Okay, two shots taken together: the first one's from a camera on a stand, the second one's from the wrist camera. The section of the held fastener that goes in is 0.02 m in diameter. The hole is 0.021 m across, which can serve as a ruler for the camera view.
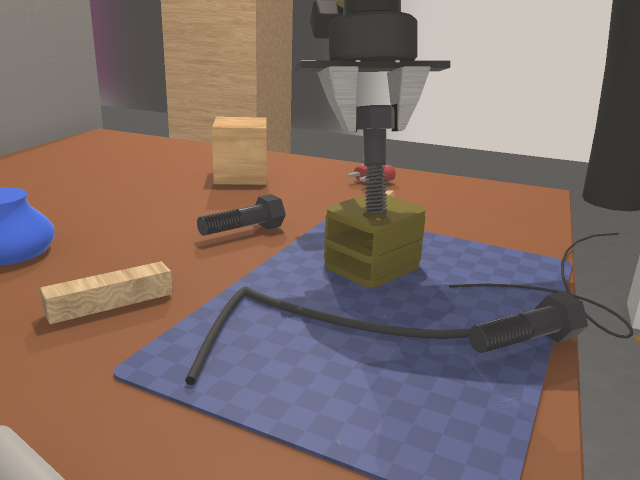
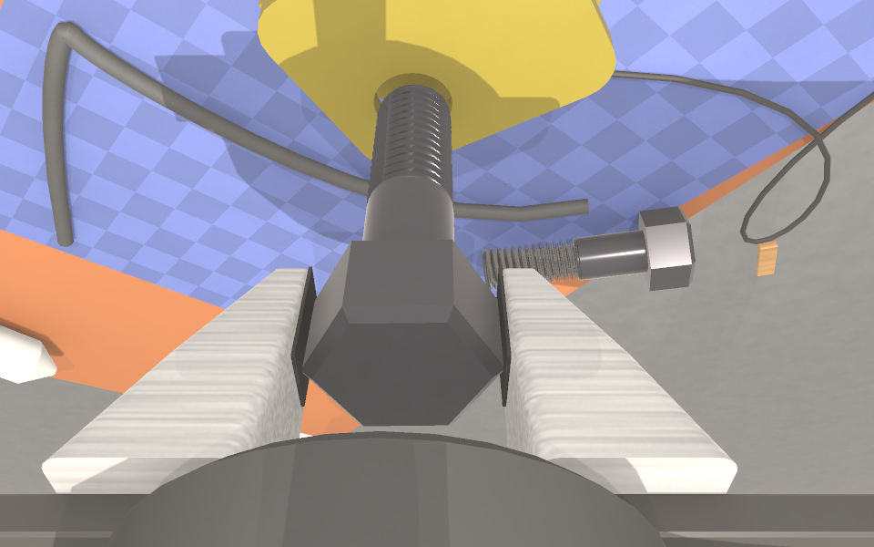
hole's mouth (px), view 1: [374, 215]
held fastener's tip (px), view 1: [376, 213]
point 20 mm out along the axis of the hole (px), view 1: [376, 193]
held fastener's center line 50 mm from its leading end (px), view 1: [375, 154]
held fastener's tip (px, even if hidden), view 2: [414, 116]
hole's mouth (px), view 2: [413, 103]
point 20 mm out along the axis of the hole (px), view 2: [412, 159]
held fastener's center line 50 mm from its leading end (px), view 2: [409, 233]
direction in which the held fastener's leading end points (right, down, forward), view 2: [0.00, -0.67, 0.75]
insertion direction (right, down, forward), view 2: [0.00, -0.83, 0.55]
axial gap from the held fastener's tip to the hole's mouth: 2 mm
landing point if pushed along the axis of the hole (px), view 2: [414, 110]
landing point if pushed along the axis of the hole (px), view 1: [376, 216]
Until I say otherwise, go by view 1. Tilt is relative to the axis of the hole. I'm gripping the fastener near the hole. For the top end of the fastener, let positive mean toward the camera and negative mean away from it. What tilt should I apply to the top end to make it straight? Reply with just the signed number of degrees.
14
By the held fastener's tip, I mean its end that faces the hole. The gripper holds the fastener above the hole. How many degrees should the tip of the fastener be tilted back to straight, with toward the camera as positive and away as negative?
-14°
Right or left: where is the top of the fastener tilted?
left
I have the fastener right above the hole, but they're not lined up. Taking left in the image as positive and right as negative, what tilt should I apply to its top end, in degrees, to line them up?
-5°
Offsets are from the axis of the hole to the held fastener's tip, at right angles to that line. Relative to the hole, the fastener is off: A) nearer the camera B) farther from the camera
A
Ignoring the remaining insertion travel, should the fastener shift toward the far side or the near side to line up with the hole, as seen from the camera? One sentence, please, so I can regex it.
It should shift toward the far side.
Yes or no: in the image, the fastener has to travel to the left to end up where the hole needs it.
Yes
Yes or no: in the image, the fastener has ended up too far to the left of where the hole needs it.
No
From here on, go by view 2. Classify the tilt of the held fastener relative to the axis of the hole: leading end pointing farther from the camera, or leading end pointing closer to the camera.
farther
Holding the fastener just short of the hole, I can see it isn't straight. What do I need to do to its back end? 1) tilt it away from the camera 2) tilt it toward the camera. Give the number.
1
